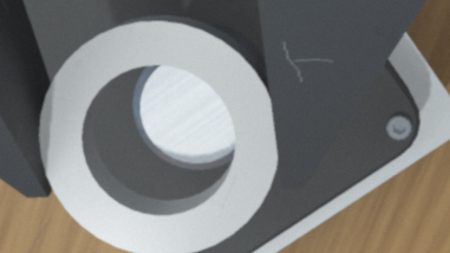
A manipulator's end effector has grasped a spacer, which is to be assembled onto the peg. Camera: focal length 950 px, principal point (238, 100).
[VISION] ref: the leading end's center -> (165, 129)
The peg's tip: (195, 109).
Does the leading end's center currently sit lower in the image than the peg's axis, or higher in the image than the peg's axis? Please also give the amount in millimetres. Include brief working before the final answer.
Leading end at (165, 129), peg at (195, 109)
Gap along the axis ≈ 6.1 mm
Pushed straight on, it lands at (171, 121)
Its miss has a component of 12.3 px down in the image
Scale that way ≈ 5.79 px/mm
Offset = 12.3 / 5.79 = 2.1 mm
=> Lower, 2.1 mm

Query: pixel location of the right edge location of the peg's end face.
(251, 110)

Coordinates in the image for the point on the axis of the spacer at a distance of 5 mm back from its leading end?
(161, 137)

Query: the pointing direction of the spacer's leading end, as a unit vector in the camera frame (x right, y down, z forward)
[0.08, -0.20, 0.98]

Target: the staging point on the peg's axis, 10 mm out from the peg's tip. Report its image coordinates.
(188, 122)

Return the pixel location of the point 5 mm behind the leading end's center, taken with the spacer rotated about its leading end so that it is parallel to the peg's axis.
(161, 137)
